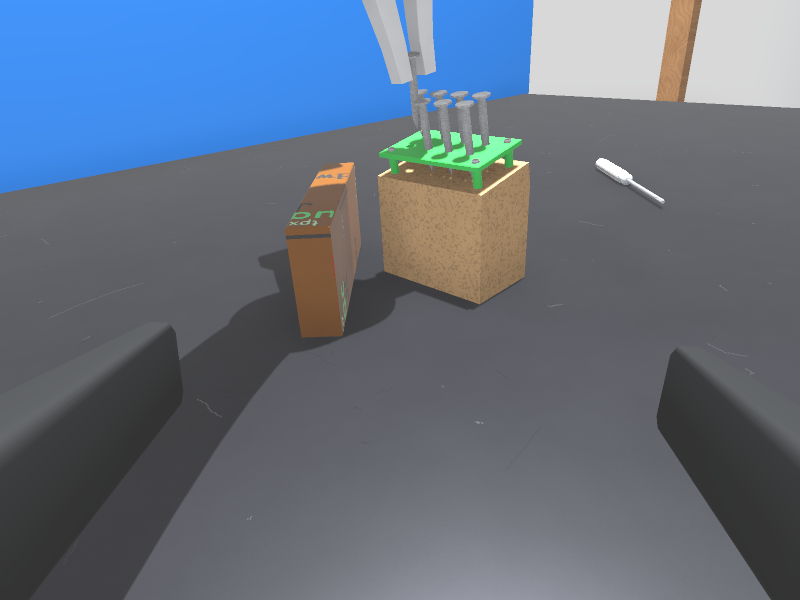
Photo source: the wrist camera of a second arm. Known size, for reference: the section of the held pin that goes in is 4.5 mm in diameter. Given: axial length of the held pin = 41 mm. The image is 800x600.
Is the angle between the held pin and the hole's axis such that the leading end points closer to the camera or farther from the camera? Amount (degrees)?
6° farther
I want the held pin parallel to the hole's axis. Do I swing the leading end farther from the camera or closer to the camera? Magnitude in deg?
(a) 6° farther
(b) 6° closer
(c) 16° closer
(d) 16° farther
b
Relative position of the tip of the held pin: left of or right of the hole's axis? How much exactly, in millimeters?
6 mm right
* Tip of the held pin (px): (417, 128)
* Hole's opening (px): (410, 145)
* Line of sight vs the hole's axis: 72°
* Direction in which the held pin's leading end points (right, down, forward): [0.10, 0.76, 0.64]
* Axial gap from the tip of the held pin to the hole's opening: 10 mm
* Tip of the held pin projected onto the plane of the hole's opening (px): (419, 144)
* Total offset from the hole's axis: 6 mm
